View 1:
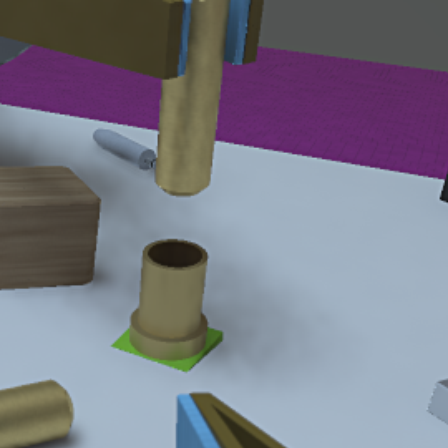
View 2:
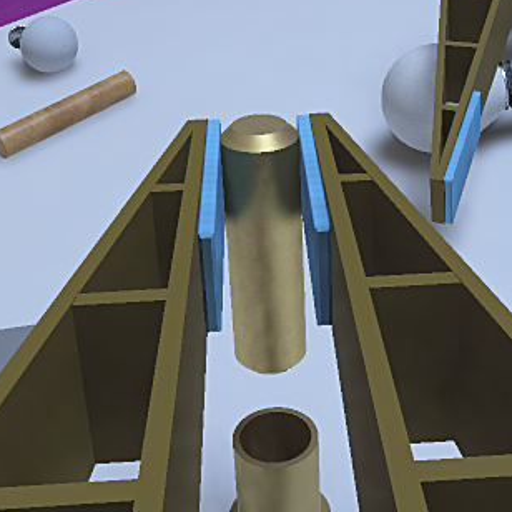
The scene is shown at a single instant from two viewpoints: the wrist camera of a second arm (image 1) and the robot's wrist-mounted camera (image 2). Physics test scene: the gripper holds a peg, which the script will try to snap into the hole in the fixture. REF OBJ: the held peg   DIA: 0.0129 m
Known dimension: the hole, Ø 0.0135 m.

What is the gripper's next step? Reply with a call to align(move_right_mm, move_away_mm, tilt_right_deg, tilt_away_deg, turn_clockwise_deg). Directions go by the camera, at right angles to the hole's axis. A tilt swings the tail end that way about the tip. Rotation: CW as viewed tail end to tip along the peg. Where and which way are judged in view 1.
align(-0.1, 0.1, 0, 0, 0)
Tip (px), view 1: (181, 188)
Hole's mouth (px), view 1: (175, 254)
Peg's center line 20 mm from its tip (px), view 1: (189, 104)
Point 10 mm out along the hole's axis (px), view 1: (178, 217)
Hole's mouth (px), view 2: (275, 436)
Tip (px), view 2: (271, 358)
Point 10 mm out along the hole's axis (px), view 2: (273, 392)
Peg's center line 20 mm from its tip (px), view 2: (265, 262)
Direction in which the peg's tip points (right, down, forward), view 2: [0.04, 0.93, 0.37]
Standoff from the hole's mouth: 17.4 mm
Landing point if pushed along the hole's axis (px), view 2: (275, 435)
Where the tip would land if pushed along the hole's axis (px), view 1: (175, 254)
